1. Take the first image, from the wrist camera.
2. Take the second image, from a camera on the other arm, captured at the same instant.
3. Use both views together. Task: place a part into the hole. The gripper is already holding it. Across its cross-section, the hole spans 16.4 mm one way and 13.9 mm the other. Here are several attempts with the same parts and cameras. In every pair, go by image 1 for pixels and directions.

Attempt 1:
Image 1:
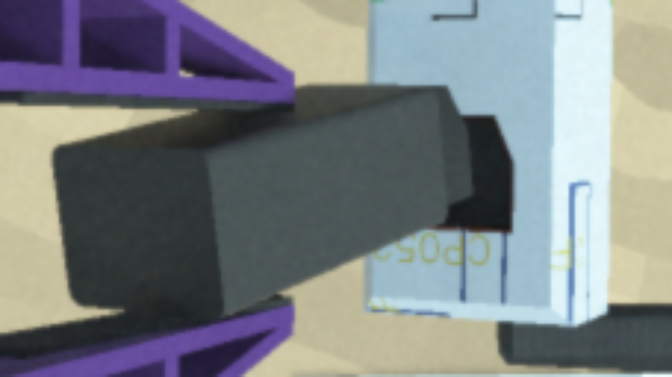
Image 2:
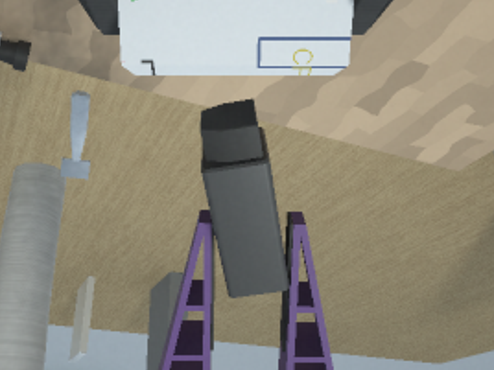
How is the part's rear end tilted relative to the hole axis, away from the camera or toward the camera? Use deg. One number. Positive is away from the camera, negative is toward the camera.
10
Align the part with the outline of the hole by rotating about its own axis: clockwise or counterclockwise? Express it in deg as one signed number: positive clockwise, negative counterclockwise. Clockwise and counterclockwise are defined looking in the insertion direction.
1
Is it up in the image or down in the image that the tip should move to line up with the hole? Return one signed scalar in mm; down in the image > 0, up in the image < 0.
4.5
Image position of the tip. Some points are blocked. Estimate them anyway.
(414, 138)
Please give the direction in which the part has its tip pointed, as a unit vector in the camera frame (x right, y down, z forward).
[0.48, -0.18, 0.86]
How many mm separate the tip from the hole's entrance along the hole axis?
11.9 mm

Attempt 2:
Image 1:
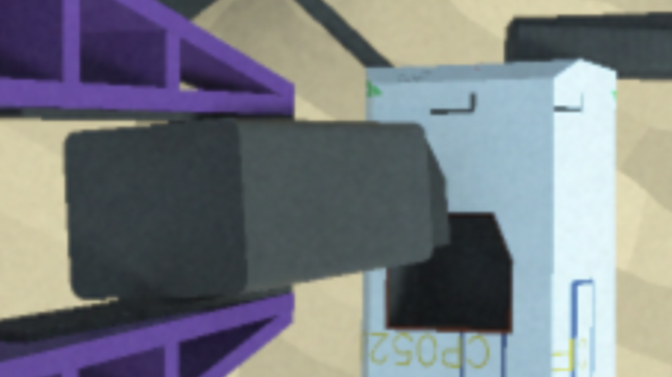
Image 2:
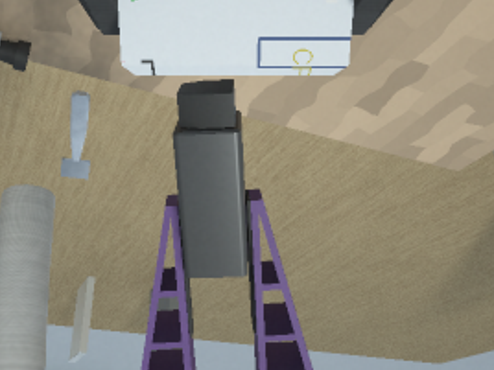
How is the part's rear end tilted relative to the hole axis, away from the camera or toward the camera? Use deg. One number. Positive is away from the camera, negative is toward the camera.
0
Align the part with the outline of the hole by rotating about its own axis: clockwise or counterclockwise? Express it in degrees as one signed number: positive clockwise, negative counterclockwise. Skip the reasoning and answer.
3
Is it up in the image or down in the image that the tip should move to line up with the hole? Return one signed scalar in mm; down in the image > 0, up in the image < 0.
9.6
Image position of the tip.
(389, 192)
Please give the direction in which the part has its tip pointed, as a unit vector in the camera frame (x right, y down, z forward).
[0.37, 0.00, 0.93]
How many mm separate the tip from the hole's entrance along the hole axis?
6.2 mm

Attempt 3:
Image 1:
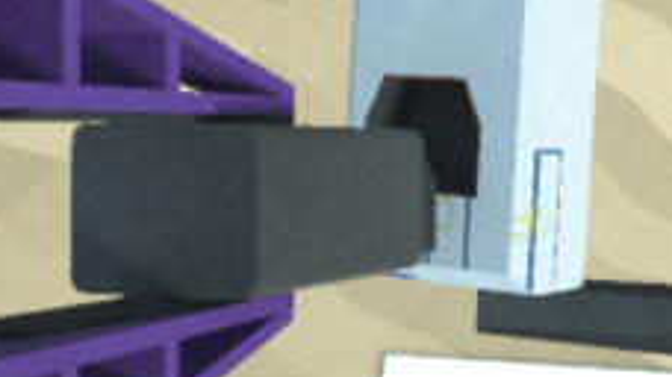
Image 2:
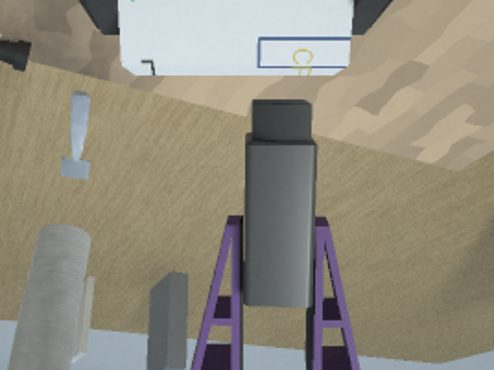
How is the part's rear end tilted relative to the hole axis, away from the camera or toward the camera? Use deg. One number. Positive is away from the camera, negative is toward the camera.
-9
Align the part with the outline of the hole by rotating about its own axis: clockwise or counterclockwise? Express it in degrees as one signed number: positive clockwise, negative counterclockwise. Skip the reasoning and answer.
3
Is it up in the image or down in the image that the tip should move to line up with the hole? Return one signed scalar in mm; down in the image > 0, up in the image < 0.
-7.5
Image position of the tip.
(377, 195)
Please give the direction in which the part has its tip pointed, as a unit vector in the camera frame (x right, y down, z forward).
[0.31, 0.01, 0.95]
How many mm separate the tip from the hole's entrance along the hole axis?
8.7 mm

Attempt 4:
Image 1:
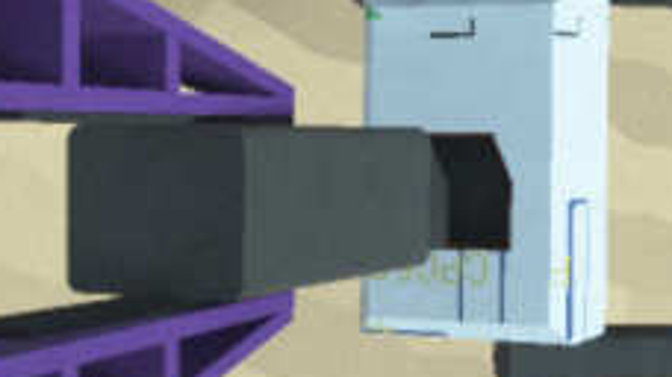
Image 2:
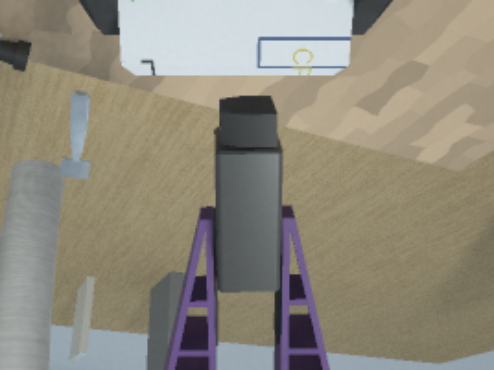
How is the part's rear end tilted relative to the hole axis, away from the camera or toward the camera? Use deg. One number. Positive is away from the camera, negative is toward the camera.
3
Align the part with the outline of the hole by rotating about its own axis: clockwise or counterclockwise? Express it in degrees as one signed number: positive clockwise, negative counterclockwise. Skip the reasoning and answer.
0
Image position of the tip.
(389, 192)
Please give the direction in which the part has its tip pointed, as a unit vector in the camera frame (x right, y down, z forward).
[0.37, 0.00, 0.93]
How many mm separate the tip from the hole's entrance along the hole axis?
10.2 mm

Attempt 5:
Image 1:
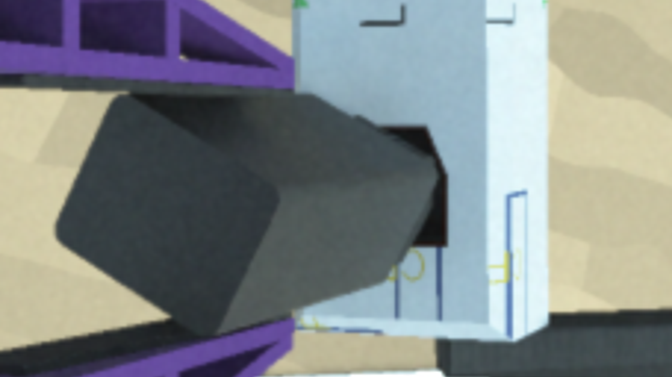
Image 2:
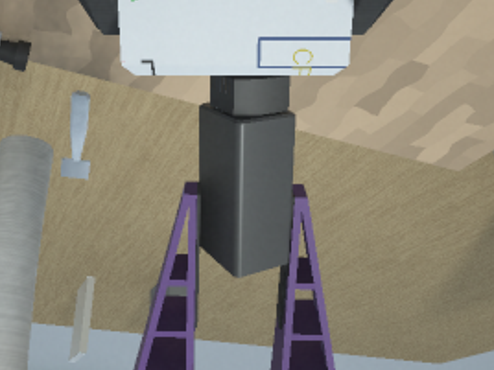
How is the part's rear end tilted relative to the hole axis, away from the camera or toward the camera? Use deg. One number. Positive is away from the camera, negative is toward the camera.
0
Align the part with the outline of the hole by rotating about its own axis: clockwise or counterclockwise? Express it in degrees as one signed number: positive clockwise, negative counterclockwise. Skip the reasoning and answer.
-29
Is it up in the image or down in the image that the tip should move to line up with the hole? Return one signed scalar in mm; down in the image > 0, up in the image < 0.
0.3
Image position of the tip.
(375, 183)
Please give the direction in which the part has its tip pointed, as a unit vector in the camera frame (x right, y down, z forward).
[0.30, -0.03, 0.95]
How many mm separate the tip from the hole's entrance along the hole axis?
1.9 mm

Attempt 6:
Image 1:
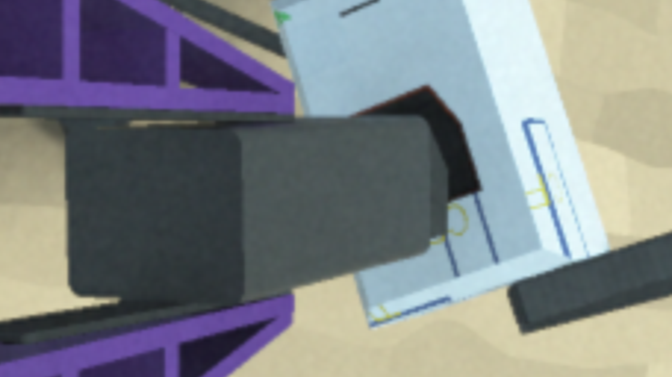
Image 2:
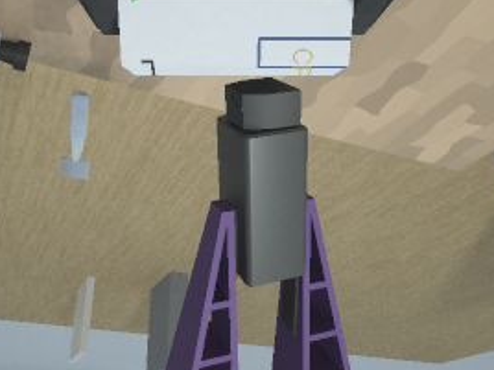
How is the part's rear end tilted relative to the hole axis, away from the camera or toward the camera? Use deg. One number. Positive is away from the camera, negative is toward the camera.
0
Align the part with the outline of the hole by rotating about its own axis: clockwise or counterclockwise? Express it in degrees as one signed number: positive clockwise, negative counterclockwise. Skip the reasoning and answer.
-20
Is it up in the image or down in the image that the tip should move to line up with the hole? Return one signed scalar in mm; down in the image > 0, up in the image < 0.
-2.7
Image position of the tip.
(390, 179)
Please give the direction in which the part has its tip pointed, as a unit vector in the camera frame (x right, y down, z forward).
[0.37, -0.04, 0.93]
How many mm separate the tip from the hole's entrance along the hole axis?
5.1 mm
